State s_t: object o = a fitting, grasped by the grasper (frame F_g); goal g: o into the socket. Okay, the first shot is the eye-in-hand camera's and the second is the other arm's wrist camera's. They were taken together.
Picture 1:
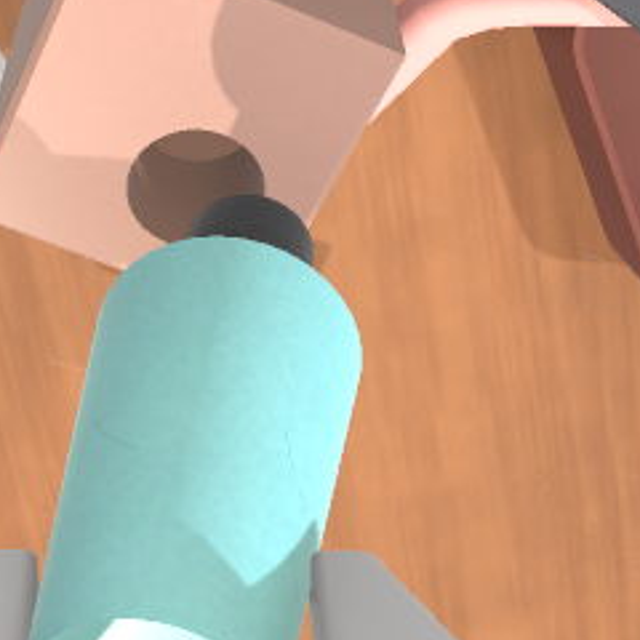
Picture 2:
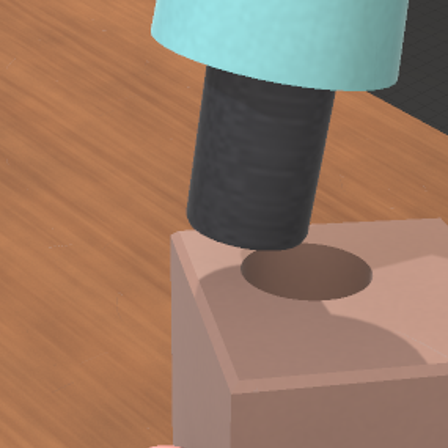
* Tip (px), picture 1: [250, 246]
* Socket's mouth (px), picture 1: [195, 190]
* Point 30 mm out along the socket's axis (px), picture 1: [189, 403]
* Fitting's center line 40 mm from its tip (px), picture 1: [180, 560]
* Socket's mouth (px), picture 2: [306, 270]
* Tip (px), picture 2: [246, 227]
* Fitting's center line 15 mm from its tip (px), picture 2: [273, 66]
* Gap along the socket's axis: 4 mm
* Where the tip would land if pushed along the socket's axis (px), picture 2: [245, 269]
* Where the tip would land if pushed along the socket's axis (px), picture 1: [249, 220]

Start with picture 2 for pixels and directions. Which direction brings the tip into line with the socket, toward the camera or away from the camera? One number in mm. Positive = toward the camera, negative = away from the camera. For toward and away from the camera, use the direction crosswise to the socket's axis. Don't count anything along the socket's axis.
-1

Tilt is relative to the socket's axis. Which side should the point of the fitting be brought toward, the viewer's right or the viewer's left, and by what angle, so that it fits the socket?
The viewer's right, 7°

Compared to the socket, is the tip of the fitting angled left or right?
Left.

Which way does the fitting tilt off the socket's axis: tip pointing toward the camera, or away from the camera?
Toward

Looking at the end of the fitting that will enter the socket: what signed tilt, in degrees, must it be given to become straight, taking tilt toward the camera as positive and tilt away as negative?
-3°

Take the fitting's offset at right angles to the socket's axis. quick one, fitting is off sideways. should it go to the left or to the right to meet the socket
to the right

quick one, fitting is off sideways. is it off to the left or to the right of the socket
to the left

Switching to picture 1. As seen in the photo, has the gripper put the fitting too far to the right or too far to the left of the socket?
It has put it too far to the right.
